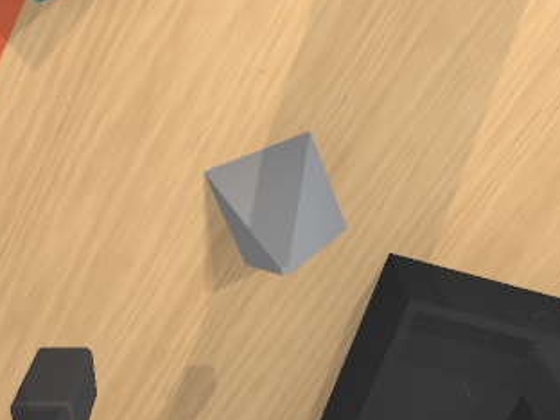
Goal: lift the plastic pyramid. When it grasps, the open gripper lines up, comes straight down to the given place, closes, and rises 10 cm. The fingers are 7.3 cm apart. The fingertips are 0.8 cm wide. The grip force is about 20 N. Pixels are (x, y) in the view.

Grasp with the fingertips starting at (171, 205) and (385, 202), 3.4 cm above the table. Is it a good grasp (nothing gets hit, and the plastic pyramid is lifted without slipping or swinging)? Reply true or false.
false
